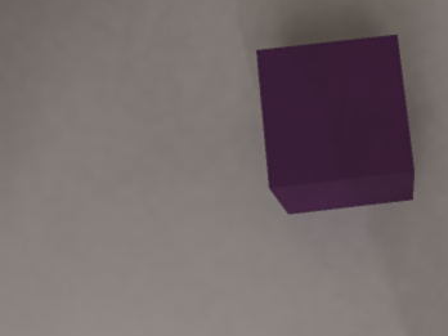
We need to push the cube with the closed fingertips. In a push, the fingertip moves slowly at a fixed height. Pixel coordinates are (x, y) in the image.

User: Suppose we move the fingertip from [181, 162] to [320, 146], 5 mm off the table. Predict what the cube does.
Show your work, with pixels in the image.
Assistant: In the image, it goes mostly right.
The center of mass is at [339, 129]. Projected to the push's height, it's at [343, 144].
The push's line passes through the center of mass.
Pushing right, through the center of mass, slides it with almost no turn.
Answer: It slides along with almost no turn.
